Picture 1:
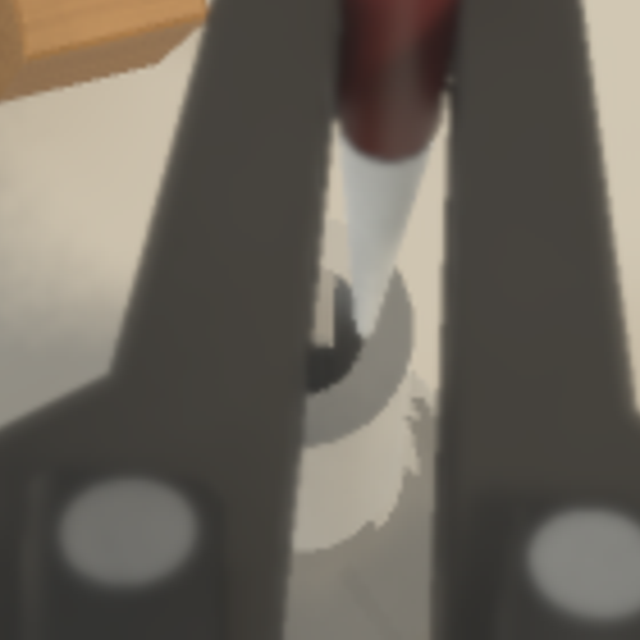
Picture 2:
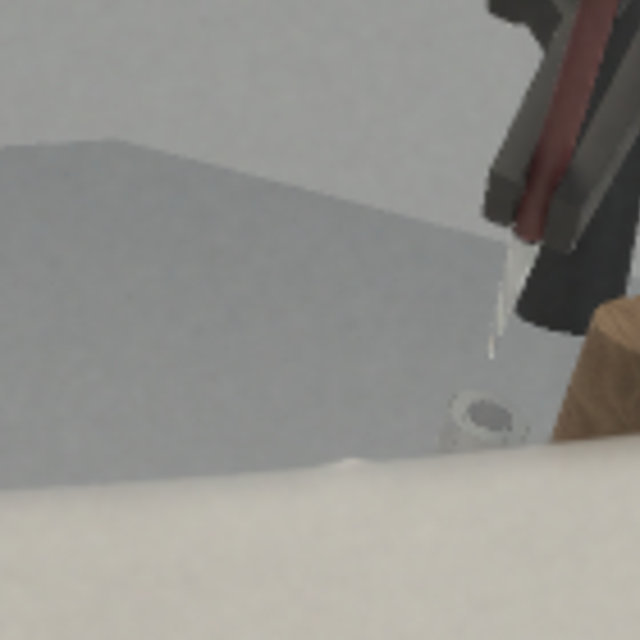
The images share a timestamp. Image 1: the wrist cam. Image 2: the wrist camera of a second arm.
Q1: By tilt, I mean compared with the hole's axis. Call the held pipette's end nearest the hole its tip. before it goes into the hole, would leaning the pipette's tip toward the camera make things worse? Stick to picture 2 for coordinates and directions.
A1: no

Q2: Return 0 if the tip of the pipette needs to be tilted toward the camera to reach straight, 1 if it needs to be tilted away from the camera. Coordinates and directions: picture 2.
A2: 0

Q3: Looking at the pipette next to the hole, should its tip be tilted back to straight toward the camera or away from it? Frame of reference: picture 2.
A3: Its tip should be tilted back toward the camera.

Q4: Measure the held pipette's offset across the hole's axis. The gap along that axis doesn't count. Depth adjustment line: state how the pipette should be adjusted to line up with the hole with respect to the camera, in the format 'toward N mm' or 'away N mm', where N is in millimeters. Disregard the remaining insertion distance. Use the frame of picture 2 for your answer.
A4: toward 3.3 mm

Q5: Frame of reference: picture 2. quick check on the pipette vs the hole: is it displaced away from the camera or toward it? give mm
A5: away from the camera, 3.3 mm

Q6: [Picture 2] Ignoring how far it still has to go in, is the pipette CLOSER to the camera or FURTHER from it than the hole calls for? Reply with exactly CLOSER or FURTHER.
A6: FURTHER

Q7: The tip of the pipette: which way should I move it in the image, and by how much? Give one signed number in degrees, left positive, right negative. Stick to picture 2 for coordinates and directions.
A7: 2°

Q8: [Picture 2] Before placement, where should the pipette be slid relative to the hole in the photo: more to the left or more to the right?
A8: It should be slid more to the right.

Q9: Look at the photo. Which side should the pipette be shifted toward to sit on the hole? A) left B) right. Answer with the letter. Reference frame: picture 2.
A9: B

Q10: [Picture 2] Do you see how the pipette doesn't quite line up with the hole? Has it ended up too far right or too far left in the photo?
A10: It's ended up too far left.
